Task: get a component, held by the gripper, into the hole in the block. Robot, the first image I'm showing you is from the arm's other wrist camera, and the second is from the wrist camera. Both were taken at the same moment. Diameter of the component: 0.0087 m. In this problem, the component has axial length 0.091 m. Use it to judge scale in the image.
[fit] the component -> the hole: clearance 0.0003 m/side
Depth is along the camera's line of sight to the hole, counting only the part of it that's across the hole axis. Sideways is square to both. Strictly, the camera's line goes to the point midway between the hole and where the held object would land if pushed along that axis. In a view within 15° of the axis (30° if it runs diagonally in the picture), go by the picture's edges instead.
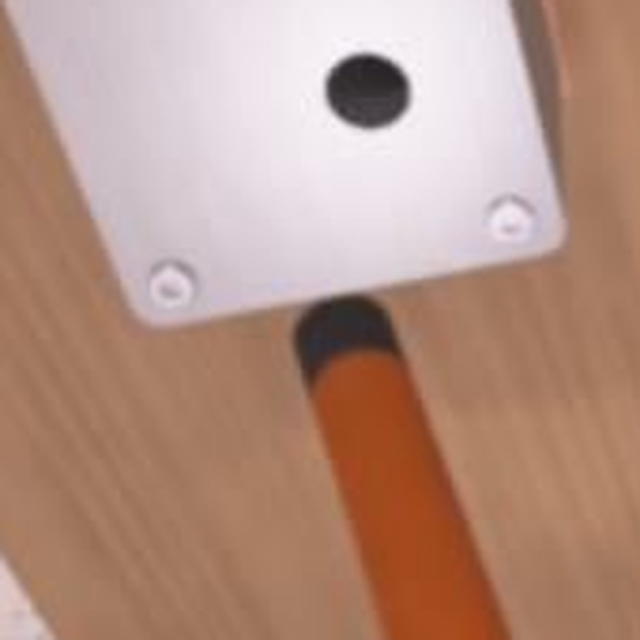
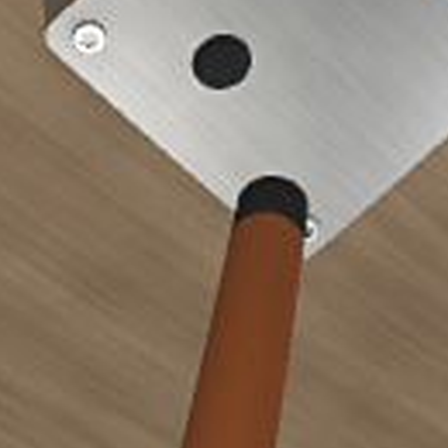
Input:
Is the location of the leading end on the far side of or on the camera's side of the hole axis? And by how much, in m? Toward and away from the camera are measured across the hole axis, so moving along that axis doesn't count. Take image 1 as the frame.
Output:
0.000 m

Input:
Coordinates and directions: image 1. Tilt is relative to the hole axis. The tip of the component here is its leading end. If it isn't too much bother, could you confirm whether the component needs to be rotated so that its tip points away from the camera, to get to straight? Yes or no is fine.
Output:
Yes

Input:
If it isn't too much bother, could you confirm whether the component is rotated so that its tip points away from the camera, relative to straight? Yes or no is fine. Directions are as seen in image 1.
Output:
No

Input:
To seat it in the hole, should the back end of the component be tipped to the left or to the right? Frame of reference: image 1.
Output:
left
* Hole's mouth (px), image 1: (368, 91)
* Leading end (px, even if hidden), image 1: (340, 326)
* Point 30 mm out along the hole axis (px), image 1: (346, 240)
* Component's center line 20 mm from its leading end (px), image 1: (392, 478)
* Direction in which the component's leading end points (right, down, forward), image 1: [-0.36, -0.60, 0.71]
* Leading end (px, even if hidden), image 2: (273, 200)
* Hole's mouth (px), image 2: (221, 62)
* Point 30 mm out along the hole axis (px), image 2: (258, 151)
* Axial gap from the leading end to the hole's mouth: 0.044 m
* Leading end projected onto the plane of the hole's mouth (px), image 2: (218, 60)
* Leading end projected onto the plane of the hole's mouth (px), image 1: (372, 96)
